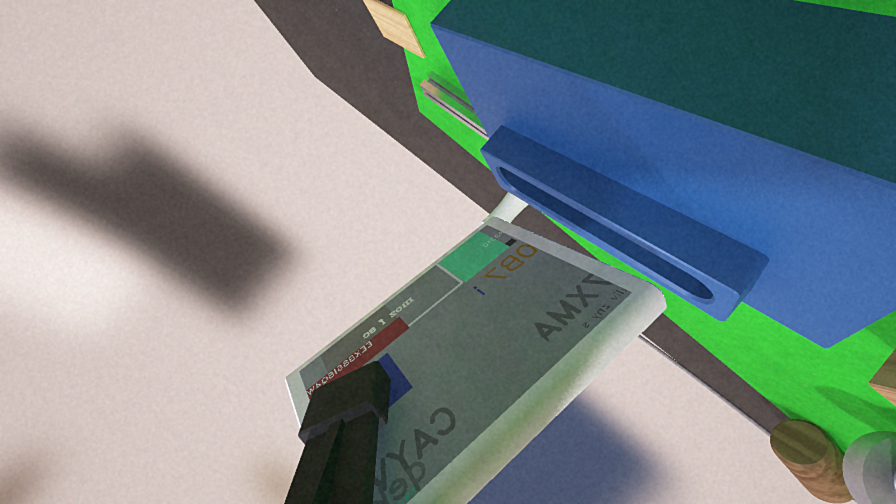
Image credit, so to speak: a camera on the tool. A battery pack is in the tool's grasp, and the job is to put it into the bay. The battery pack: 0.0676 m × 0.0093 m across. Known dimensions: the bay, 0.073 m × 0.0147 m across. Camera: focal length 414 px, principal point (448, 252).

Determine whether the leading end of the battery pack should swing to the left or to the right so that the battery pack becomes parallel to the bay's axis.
left
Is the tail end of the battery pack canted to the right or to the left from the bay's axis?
left
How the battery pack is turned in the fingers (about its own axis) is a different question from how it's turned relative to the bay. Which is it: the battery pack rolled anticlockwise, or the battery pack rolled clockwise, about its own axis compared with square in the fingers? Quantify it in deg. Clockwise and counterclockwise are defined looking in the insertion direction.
clockwise, 12°
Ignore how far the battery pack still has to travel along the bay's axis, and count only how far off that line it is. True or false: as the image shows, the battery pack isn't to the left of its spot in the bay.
False
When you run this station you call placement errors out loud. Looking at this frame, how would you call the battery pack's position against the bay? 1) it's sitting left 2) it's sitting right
1
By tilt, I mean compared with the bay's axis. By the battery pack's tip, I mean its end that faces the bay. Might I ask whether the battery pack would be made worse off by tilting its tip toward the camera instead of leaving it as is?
No
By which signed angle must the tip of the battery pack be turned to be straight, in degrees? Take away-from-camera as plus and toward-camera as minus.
-14°
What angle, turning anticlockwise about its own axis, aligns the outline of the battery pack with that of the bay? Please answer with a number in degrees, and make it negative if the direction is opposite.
-20
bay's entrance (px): (587, 226)
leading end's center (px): (561, 253)
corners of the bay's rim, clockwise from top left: (493, 163), (713, 289), (706, 307), (506, 186)
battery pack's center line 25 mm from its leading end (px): (499, 306)
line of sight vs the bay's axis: 73°
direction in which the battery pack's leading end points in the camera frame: [0.77, -0.60, 0.23]
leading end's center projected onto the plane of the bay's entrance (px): (585, 225)
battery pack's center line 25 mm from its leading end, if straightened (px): (506, 318)
